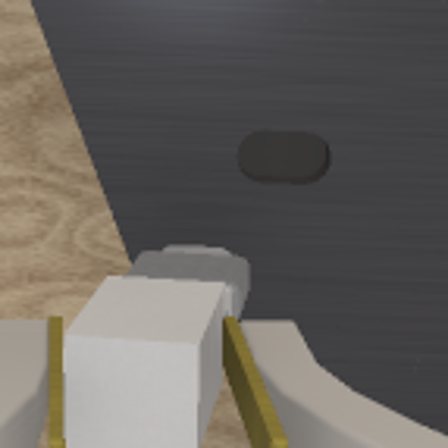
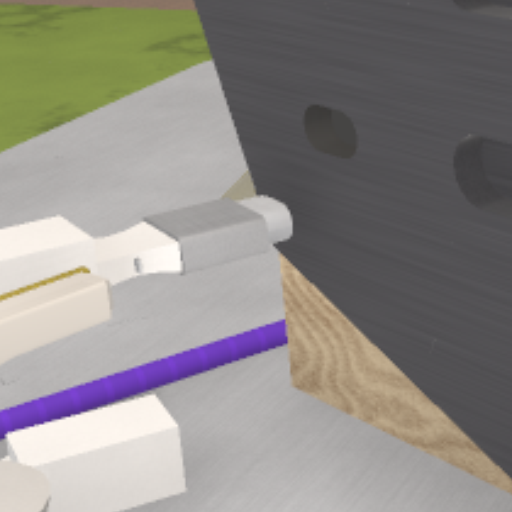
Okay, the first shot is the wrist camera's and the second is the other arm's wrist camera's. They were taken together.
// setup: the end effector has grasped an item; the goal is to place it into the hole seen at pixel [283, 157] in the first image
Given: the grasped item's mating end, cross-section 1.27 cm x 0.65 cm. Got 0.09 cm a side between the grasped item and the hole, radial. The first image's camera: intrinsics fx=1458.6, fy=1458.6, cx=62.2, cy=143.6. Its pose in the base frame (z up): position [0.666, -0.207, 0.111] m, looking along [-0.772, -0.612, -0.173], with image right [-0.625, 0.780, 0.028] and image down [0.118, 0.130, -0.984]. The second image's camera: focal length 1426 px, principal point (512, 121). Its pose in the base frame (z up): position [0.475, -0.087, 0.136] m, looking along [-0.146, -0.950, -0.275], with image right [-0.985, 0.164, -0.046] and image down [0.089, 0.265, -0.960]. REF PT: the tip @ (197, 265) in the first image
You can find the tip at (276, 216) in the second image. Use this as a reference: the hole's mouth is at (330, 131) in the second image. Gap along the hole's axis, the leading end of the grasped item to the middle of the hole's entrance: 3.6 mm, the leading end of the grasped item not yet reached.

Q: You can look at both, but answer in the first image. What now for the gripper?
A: Swing the item's rear end 8.8° right, pivoting on its tip. Shift the item 13.2 mm right and 16.5 mm up in the image. Then slide it straight in.

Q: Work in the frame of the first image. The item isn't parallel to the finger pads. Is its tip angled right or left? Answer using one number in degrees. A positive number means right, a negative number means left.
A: 12.6
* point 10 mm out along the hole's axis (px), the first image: (289, 169)
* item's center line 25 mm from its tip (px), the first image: (175, 308)
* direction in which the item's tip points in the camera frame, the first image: [0.21, -0.16, 0.96]
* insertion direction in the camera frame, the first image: [0.06, -0.17, 0.98]
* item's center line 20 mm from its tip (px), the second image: (168, 243)
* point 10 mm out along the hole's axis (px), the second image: (281, 145)
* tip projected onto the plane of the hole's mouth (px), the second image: (293, 211)
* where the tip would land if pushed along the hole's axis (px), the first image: (196, 259)

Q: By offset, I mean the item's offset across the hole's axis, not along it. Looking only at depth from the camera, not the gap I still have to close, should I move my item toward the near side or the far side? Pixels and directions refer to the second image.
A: Toward the near side.

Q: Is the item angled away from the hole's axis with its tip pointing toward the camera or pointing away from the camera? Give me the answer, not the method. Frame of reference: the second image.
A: toward

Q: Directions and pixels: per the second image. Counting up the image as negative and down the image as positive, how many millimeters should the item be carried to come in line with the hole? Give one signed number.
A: -11.2 mm

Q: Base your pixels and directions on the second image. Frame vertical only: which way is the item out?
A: Toward the bottom
